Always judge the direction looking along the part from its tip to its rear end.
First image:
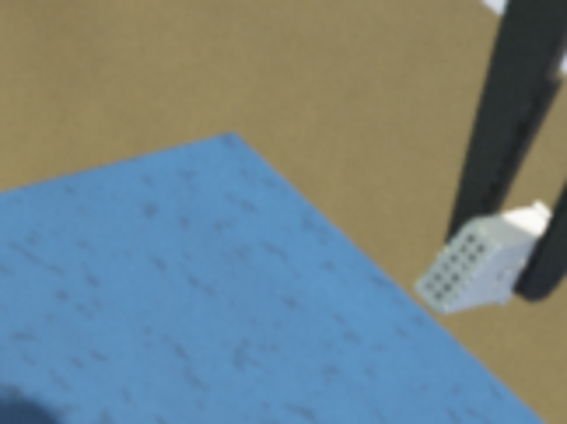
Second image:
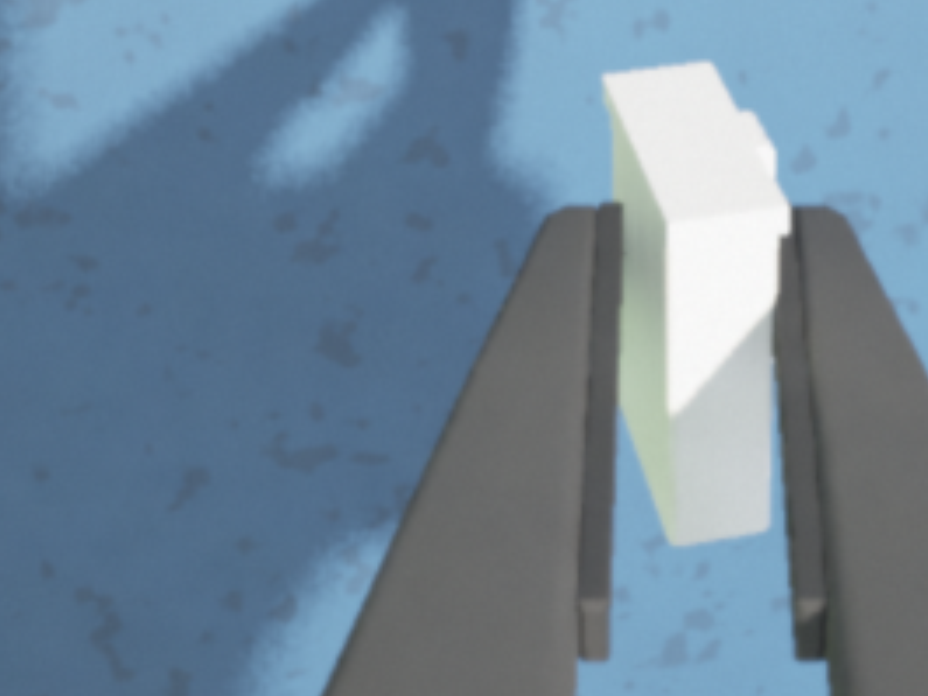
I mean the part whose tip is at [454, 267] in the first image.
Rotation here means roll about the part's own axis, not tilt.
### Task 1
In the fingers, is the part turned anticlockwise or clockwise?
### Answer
clockwise

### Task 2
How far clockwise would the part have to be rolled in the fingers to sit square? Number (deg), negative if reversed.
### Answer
-14
